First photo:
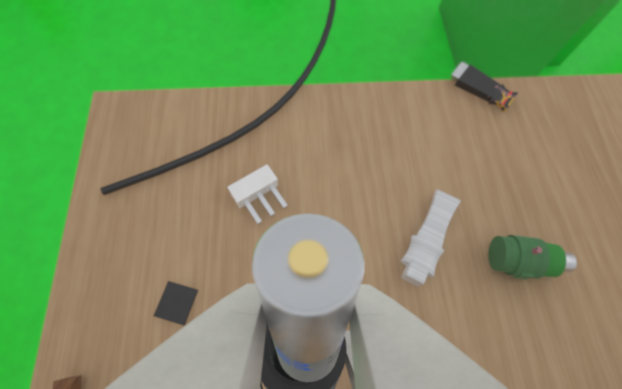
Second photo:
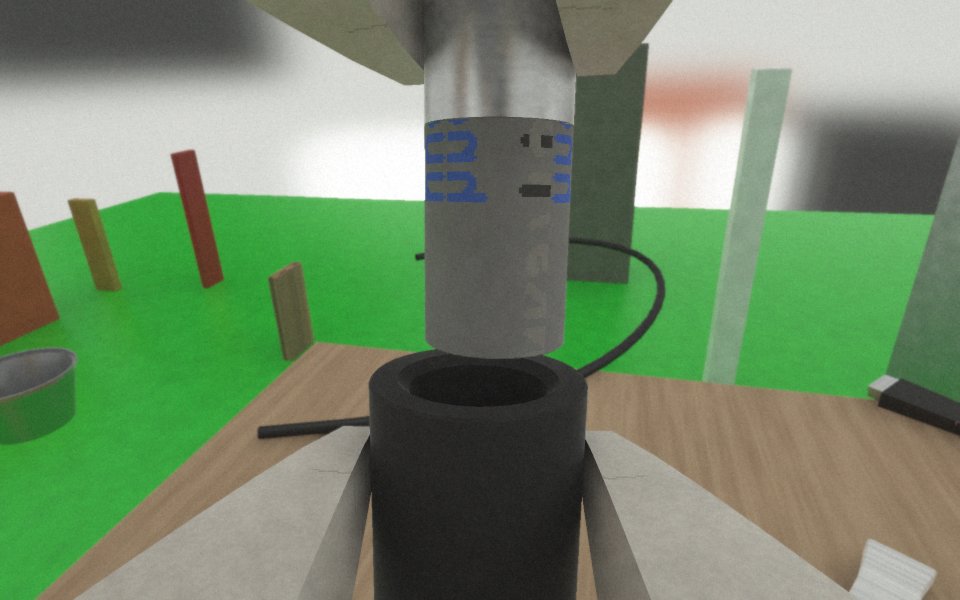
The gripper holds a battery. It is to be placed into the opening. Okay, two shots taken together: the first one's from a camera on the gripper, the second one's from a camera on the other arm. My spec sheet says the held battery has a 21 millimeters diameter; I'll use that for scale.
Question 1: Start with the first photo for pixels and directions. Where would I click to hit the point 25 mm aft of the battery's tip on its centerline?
[307, 327]

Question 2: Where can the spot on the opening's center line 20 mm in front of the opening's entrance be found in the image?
[298, 331]

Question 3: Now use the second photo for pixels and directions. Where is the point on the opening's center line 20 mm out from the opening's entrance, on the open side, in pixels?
[480, 251]

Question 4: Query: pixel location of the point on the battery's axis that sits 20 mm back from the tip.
[496, 207]

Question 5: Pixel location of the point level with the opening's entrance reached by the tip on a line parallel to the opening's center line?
[493, 382]

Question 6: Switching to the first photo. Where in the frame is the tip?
[307, 348]

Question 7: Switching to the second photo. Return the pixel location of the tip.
[493, 340]

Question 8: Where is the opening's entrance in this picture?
[478, 376]

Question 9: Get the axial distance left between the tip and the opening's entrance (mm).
6.8

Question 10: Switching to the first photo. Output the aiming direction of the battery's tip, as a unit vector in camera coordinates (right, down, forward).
[0.01, 0.58, 0.81]

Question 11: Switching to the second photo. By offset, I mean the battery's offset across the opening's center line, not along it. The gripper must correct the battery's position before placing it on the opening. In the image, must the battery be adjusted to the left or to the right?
To the left

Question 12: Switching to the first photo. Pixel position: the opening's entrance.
[299, 346]

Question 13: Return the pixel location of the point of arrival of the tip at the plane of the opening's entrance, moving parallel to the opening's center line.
[307, 352]

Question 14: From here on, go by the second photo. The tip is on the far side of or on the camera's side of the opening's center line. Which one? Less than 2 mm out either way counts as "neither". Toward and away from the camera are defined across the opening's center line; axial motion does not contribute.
Camera's side

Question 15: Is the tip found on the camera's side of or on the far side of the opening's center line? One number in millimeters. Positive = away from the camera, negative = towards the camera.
-2.9

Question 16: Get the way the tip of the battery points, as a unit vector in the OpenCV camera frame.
[-0.01, 0.98, 0.19]

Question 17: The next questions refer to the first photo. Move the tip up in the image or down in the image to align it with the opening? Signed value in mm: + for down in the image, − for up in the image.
-2.1

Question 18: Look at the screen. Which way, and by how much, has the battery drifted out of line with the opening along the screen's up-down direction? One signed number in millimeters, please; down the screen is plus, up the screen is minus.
+2.1 mm
